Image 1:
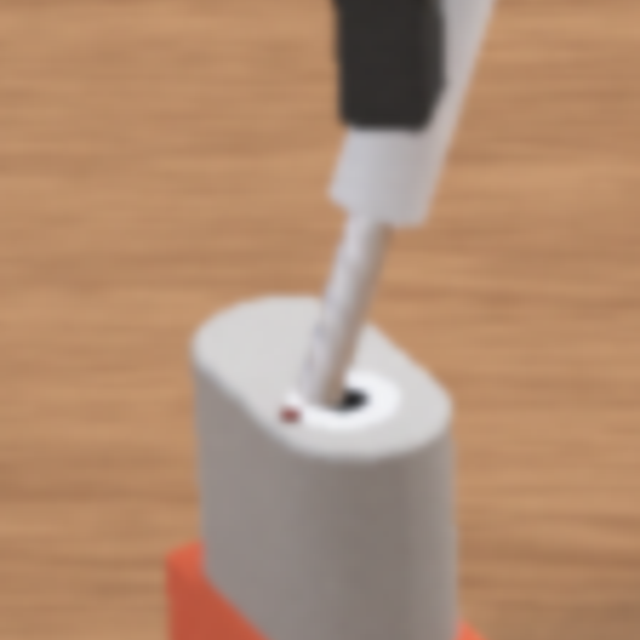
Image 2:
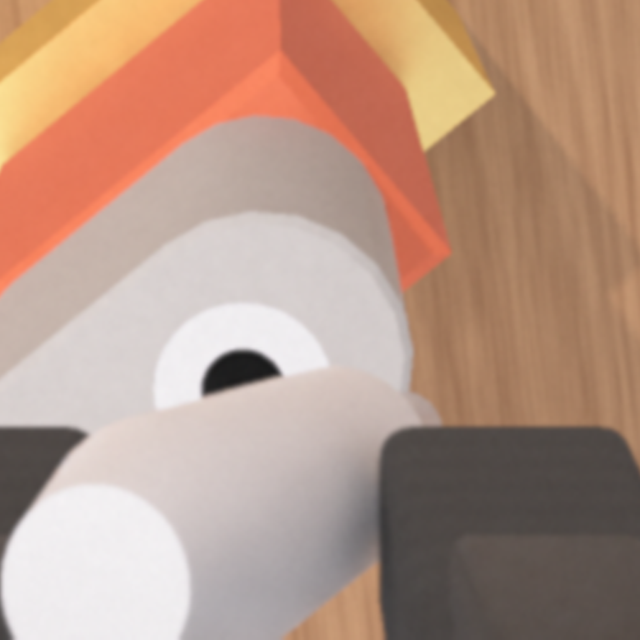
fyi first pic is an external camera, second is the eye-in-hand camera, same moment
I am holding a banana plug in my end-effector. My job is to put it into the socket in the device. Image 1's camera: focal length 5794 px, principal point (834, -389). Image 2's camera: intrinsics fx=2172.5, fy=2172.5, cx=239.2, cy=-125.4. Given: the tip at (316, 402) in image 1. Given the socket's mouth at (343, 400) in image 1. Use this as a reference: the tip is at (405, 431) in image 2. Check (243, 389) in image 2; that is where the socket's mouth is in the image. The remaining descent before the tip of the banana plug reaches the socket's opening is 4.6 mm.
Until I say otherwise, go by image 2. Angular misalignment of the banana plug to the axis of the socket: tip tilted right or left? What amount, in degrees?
Right, 12°
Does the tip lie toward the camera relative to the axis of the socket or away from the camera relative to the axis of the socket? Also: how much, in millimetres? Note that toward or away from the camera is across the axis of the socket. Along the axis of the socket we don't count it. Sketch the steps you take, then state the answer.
Image 2: tip at (405, 431), socket at (243, 389)
Image 1: tip at (316, 402), socket at (343, 400)
Let g be the gap along the axis, d the offset away from image 2's camera, and s the offset to the right in image 2
s ≈ 8.2 mm
In image 2 it looks 1.7 mm out along the axis: 0.35 g + 0.93 d - 0.09 s = 1.7
In image 1 it looks 0.0 mm out along the axis: 0.87 g + 0.08 d - 0.49 s = 0.0
Solving: g = 4.5 mm, d = 0.9 mm
Answer: Away, 0.9 mm
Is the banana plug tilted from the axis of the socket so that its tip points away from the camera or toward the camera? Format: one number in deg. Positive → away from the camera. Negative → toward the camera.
17
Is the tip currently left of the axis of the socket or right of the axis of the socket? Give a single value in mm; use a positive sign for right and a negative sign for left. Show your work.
Tip at (405, 431), socket at (243, 389)
Gap along the axis ≈ 4.6 mm
Pushed straight in, it lands at (400, 398)
Its miss has a component of 156.0 px right
Scale that way ≈ 19.06 px/mm
Offset = 156.0 / 19.06 = 8.2 mm
Answer: 8.2
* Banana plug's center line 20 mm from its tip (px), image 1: (384, 183)
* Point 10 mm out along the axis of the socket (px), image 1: (339, 297)
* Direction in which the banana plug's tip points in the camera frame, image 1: [-0.30, 0.94, 0.19]
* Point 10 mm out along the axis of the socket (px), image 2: (240, 463)
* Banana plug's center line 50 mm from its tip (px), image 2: (117, 575)
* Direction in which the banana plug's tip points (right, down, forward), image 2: [0.24, 0.16, 0.96]
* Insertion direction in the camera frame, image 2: [0.02, -0.12, 0.99]
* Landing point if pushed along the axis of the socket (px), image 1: (318, 449)
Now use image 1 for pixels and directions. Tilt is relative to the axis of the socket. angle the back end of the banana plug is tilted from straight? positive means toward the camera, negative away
-9°
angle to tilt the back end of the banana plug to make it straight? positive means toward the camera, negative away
+9°
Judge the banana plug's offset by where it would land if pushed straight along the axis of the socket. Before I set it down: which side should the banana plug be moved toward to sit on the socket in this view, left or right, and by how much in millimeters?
Right, 2.3 millimeters
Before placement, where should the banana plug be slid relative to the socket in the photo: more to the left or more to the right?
It should be slid more to the right.
